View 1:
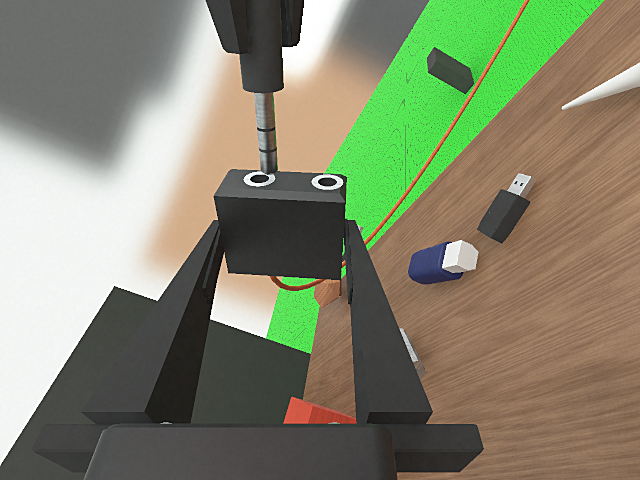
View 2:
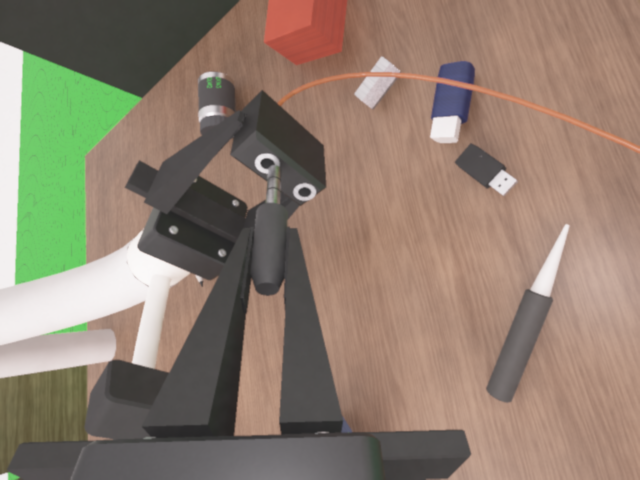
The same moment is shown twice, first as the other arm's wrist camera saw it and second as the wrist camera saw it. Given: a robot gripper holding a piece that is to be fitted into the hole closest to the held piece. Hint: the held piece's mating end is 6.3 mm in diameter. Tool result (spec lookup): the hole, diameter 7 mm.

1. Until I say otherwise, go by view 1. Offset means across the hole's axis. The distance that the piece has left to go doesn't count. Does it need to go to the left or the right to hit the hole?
left
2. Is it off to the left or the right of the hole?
right
